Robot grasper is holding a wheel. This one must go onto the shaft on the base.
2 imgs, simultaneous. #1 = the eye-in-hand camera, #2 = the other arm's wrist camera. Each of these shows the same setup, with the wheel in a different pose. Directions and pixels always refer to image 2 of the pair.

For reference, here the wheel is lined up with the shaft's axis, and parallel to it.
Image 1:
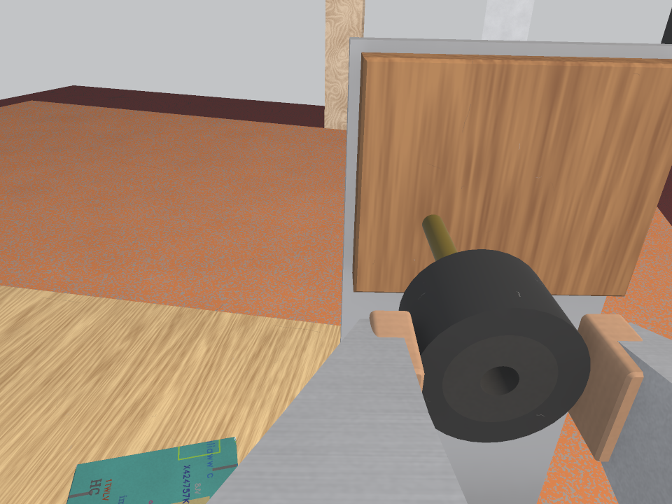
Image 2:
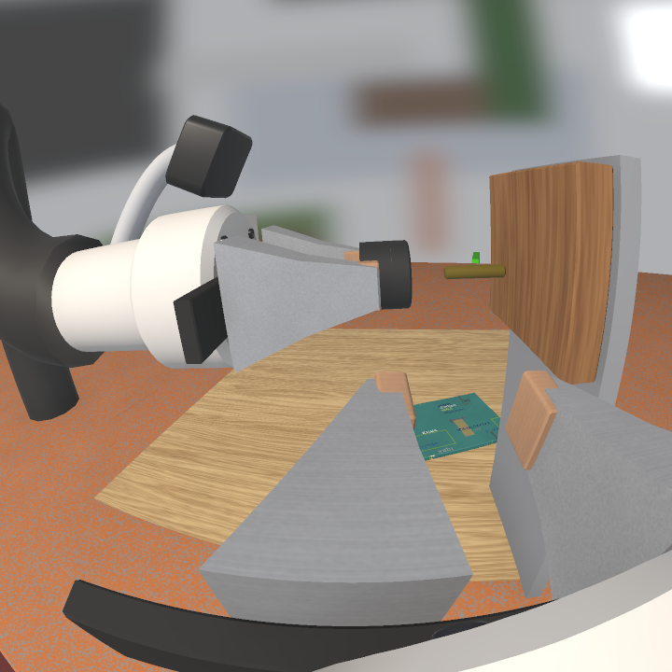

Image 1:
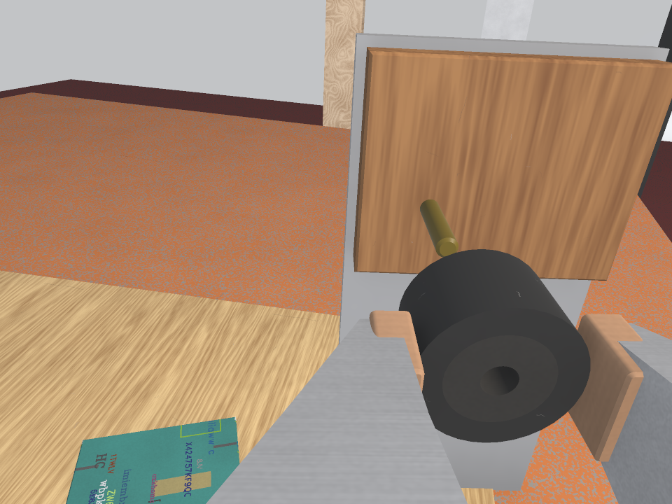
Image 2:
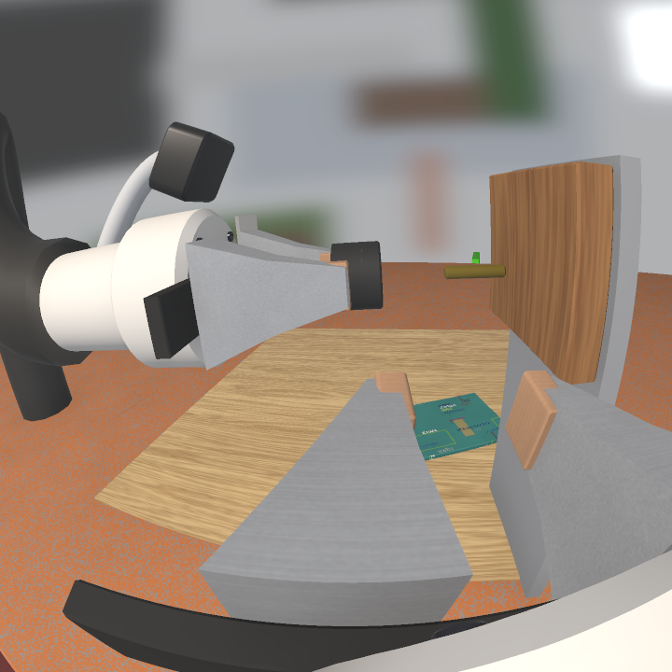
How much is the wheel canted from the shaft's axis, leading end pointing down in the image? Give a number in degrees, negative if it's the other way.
0.0

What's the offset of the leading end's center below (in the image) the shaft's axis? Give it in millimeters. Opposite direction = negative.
-0.3

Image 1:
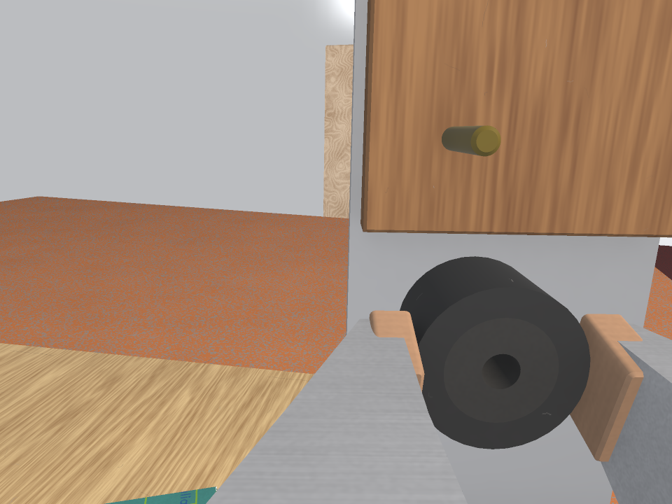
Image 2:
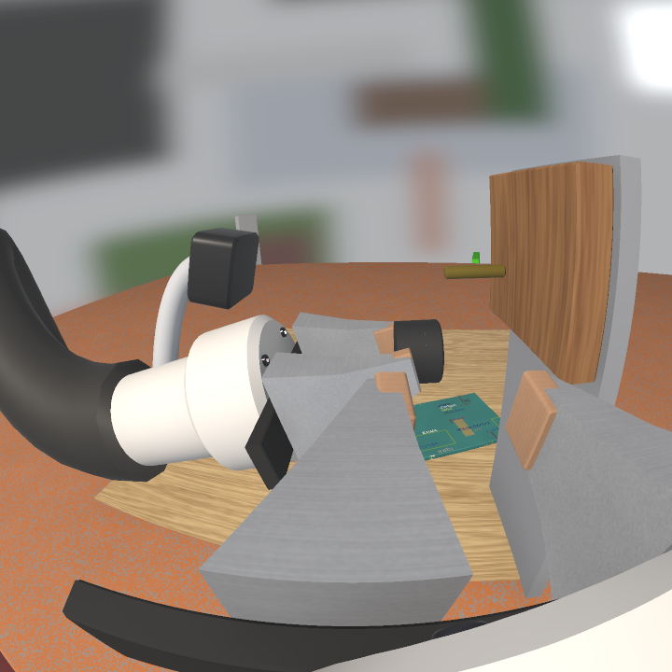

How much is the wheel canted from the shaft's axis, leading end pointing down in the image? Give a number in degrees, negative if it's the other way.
0.1

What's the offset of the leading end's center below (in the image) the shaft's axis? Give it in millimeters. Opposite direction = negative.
33.1

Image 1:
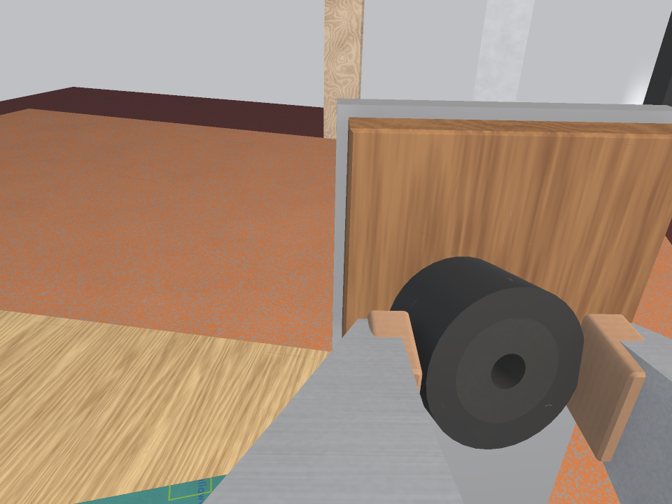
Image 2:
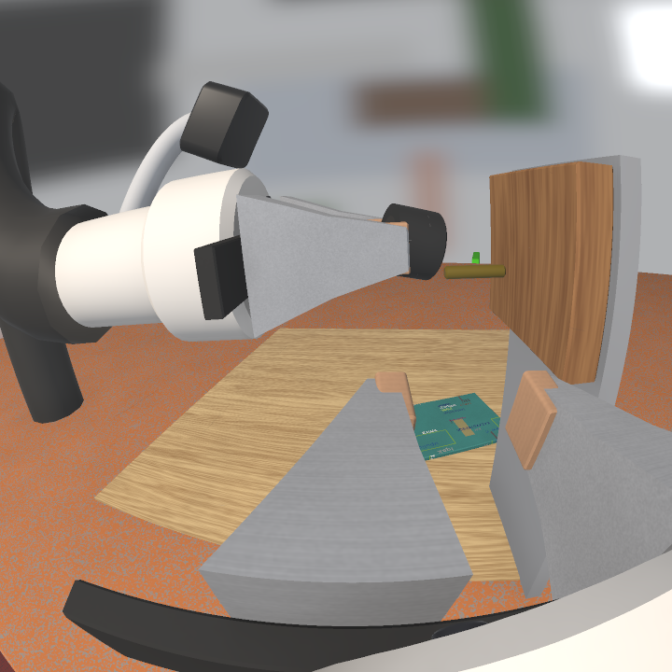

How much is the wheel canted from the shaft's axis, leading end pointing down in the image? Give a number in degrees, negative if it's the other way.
11.0

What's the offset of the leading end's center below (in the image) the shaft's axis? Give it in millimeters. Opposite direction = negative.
-10.9
